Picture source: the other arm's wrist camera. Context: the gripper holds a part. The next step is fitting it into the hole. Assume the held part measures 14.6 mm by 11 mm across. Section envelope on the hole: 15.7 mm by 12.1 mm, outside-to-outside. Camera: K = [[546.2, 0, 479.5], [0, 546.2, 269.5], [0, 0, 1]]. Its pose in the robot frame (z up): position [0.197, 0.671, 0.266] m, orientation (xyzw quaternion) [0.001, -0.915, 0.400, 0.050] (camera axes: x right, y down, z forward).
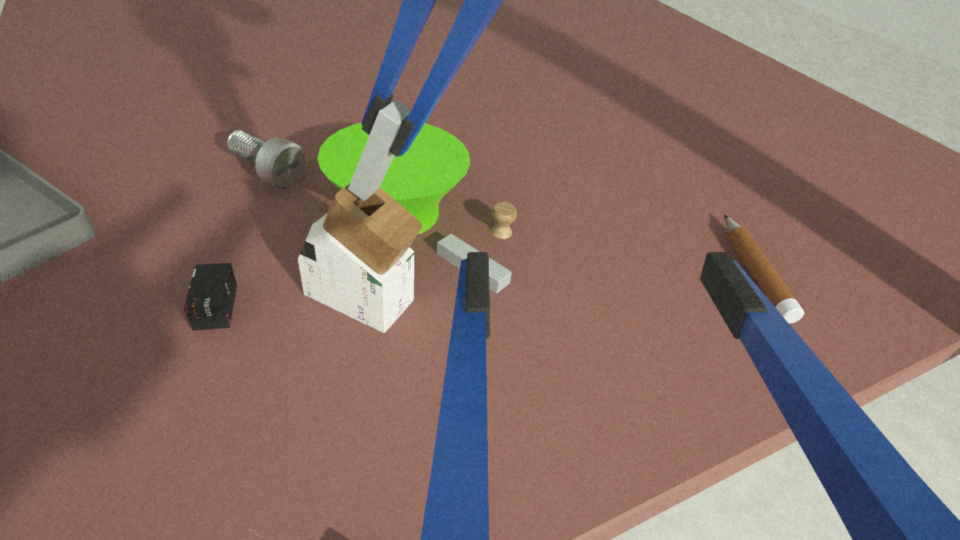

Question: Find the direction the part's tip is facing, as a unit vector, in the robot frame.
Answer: [0.34, -0.19, -0.92]
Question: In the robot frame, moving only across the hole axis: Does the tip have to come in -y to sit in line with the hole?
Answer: no
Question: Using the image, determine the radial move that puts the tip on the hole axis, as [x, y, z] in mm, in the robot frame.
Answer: [-4.6, 4.7, -3.0]
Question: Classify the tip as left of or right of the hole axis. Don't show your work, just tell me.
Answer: left
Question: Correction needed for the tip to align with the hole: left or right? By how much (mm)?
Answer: right, 6.1 mm
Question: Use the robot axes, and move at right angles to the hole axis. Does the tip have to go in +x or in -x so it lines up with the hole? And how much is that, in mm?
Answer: -x, 4.6 mm
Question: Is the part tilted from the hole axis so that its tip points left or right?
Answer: right
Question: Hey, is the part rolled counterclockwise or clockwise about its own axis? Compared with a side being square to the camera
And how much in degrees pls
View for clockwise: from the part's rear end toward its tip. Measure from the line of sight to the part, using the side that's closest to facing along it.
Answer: clockwise, 18 deg
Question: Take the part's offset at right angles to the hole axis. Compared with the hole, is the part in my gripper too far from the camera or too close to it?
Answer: It's too far from the camera.
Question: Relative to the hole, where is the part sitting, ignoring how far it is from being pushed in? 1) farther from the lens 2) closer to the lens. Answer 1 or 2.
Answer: 1
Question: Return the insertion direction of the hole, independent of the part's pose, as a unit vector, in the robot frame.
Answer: [0.37, -0.21, -0.90]
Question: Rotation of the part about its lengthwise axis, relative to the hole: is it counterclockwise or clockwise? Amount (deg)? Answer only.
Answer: counterclockwise, 3 deg
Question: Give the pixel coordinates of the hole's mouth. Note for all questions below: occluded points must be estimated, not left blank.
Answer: [369, 202]
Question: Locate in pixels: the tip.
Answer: [363, 189]
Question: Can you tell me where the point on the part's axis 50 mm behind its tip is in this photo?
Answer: [391, 123]
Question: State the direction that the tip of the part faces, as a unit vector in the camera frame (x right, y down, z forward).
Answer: [-0.43, 0.53, 0.73]
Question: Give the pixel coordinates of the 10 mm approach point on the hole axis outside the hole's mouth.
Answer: [375, 191]
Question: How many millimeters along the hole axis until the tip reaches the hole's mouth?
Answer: 3.5 mm
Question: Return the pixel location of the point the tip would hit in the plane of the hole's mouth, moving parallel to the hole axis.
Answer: [361, 192]
